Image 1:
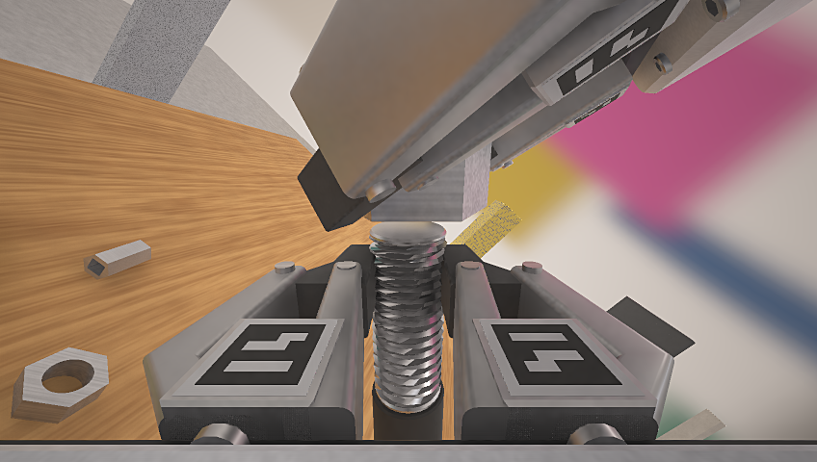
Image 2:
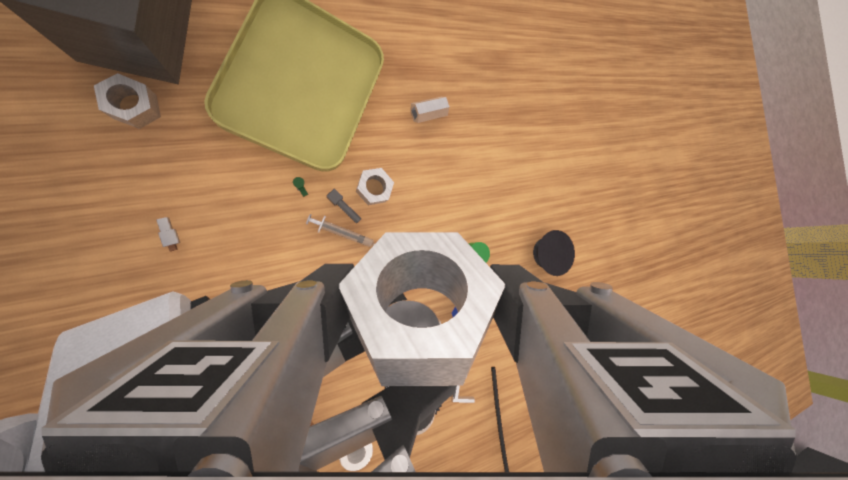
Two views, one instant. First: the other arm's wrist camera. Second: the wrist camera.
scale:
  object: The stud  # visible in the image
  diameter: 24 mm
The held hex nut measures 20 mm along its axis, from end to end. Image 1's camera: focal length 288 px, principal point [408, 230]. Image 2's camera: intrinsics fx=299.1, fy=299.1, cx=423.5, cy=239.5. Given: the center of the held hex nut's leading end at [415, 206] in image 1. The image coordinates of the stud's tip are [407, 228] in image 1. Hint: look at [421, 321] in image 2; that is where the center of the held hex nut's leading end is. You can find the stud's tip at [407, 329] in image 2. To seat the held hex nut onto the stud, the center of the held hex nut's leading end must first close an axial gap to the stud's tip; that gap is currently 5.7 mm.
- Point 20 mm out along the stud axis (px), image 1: [407, 159]
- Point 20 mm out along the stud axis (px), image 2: [405, 297]
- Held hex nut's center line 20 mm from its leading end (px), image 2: [422, 285]
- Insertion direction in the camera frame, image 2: [-0.01, 0.67, 0.74]
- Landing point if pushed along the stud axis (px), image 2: [421, 329]
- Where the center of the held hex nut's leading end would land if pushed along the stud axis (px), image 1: [414, 224]

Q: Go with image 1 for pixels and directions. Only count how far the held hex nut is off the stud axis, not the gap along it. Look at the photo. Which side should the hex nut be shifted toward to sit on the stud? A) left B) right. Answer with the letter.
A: A

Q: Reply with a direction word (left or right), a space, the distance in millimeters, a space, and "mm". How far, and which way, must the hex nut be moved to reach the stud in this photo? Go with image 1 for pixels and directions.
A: left 2.2 mm

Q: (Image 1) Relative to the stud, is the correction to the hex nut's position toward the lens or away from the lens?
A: Toward the lens
